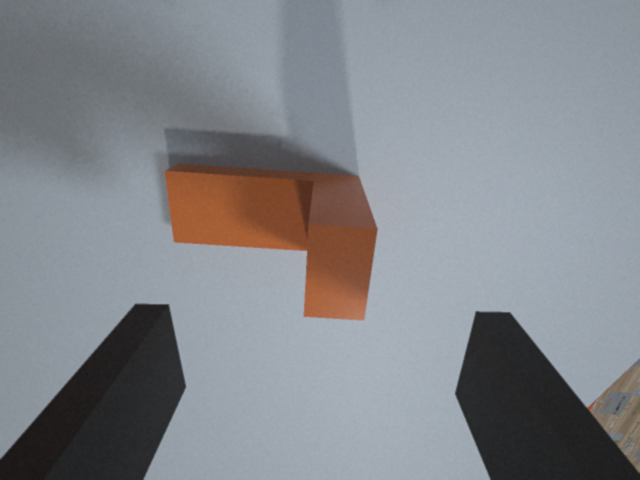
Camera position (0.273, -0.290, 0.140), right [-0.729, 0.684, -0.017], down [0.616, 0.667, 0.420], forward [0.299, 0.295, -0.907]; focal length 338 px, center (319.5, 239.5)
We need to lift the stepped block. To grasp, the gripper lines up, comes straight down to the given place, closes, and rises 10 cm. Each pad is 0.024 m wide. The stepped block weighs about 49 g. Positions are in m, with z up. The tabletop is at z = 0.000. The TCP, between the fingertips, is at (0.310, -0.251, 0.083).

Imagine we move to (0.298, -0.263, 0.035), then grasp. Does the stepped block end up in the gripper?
Yes.
